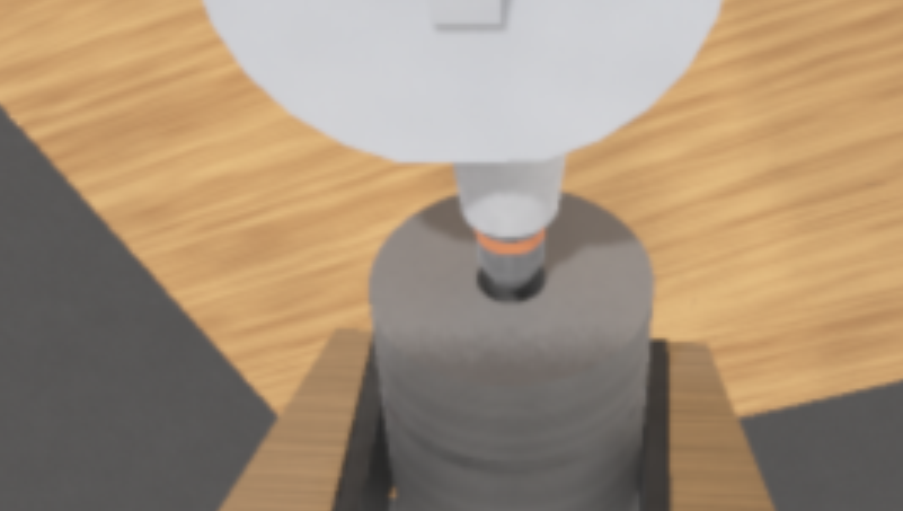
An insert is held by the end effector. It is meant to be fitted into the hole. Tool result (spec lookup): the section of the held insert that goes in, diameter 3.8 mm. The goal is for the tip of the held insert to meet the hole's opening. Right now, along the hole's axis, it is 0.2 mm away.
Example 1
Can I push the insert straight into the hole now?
Yes. It's lined up and straight, so guide it straight in.
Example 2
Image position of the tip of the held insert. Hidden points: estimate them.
(511, 276)
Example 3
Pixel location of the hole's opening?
(511, 278)
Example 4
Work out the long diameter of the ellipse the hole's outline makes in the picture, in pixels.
70
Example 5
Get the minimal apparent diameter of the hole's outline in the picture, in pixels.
49
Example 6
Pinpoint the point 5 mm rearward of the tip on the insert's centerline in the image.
(509, 210)
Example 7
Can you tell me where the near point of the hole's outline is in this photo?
(512, 303)
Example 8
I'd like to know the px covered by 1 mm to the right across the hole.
17.6
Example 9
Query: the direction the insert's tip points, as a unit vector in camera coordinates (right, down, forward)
[0.00, 0.71, 0.71]
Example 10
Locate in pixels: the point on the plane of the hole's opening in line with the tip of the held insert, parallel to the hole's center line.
(511, 278)
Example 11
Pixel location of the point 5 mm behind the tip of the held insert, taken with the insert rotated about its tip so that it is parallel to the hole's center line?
(509, 210)
